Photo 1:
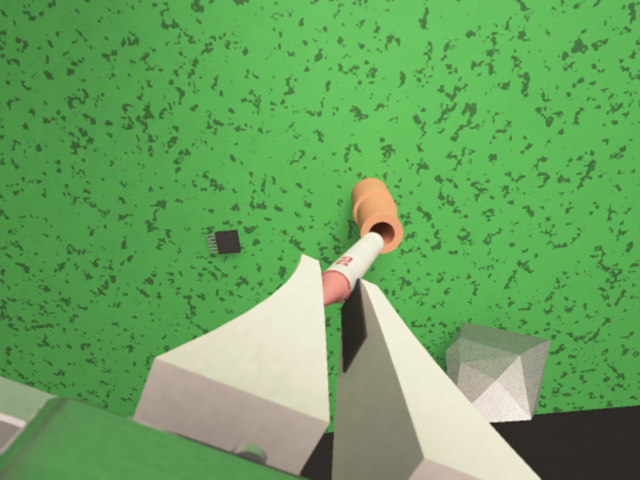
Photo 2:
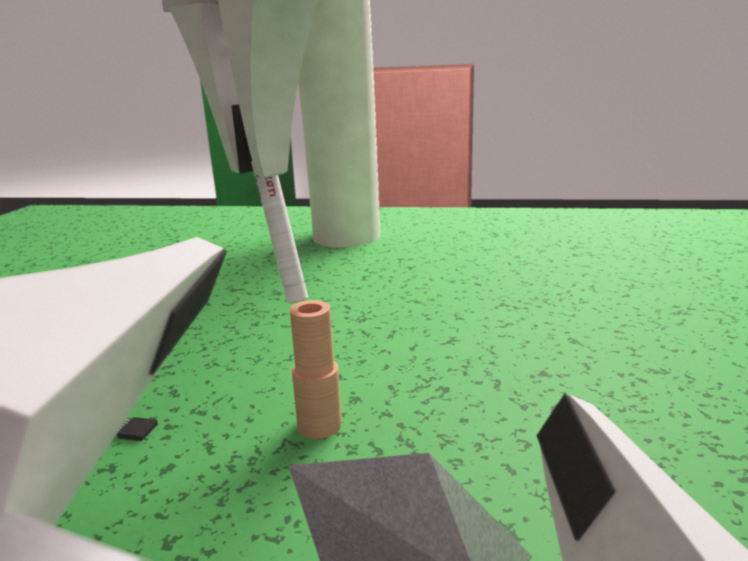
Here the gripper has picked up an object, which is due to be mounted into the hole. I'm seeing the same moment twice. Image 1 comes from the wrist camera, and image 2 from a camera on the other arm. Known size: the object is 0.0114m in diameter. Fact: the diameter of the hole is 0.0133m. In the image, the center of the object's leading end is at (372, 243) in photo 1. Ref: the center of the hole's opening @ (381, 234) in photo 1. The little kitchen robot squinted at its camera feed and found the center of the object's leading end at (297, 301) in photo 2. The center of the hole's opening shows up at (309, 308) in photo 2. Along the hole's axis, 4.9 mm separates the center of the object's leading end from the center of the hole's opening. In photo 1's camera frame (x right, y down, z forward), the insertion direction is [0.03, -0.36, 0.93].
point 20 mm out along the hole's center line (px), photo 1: (386, 249)
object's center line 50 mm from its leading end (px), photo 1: (350, 268)
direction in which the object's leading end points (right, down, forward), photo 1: [0.29, -0.18, 0.94]
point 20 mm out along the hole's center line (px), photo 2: (306, 272)
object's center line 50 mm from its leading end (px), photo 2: (274, 207)
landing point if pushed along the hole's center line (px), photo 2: (298, 309)
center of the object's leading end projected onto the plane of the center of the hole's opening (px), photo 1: (371, 239)
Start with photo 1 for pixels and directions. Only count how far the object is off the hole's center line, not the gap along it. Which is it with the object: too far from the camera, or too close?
Too far from the camera, 2 mm.
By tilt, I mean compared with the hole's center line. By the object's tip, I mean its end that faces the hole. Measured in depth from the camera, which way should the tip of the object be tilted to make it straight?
Toward the camera
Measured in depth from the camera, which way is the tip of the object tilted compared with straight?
Away from the camera
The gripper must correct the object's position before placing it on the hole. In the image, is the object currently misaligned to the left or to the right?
To the left
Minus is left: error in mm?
-6 mm
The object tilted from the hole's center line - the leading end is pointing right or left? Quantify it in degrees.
right, 11°
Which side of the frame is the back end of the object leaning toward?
Left
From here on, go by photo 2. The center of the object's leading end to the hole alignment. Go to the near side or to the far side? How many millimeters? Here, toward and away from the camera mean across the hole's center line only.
far side, 1 mm
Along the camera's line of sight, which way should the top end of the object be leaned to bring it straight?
Toward the camera
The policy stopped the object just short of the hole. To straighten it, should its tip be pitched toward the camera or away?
Its tip should be pitched away from the camera.
